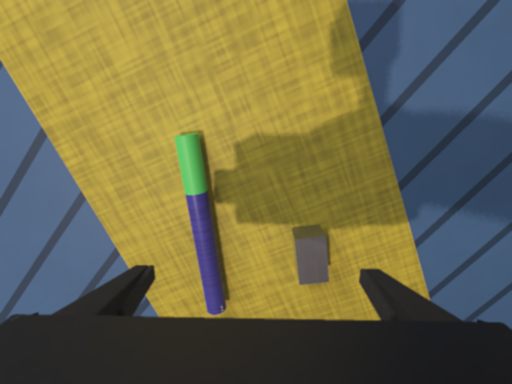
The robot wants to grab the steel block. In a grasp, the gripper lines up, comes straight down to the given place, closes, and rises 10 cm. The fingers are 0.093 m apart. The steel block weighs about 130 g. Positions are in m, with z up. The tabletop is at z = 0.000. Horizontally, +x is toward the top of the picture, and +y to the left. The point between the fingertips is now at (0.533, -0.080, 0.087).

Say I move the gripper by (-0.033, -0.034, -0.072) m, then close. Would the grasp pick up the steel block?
Yes.

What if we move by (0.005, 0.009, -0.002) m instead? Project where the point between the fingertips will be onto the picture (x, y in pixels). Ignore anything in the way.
(238, 262)

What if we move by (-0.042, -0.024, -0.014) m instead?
(300, 325)

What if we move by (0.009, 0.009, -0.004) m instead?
(238, 252)

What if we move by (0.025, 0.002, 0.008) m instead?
(250, 231)

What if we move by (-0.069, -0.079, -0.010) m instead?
(398, 372)

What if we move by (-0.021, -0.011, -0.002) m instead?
(280, 310)

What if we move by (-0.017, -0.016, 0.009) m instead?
(292, 318)
